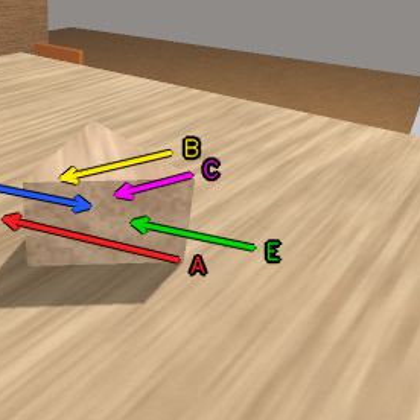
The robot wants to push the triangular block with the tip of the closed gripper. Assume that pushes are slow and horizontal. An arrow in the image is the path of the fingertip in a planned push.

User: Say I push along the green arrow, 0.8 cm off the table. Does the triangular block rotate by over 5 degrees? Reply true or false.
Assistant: true
